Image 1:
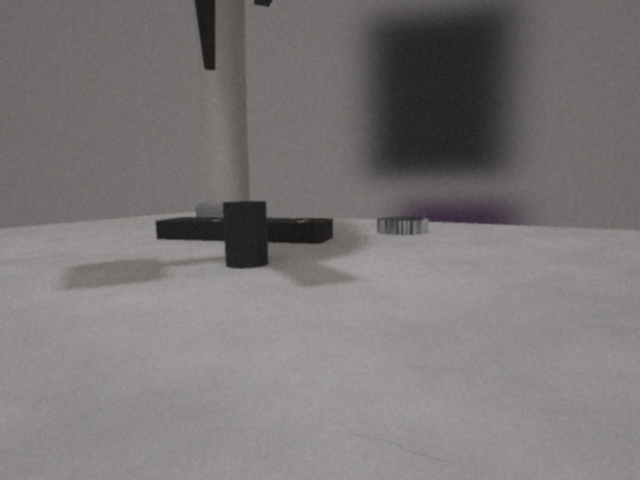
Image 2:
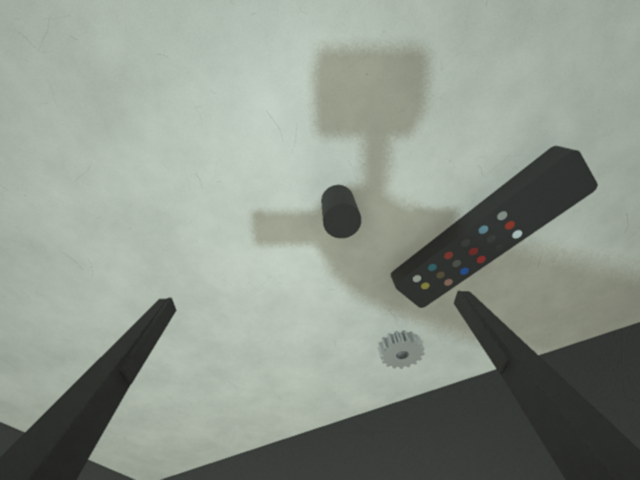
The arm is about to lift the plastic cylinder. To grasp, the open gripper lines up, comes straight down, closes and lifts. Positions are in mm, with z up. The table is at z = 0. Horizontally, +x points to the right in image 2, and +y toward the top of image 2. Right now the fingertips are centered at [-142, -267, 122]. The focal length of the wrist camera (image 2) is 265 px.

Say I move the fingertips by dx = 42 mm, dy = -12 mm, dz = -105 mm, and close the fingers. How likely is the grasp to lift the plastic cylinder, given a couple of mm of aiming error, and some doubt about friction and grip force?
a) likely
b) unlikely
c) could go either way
c

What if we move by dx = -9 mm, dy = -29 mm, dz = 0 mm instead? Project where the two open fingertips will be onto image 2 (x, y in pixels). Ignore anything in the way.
[171, 356] and [416, 349]

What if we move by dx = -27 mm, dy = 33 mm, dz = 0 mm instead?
[53, 224] and [394, 217]

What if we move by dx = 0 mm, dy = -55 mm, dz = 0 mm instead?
[206, 390] and [425, 384]

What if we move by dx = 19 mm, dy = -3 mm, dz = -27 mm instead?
[244, 266] and [466, 261]
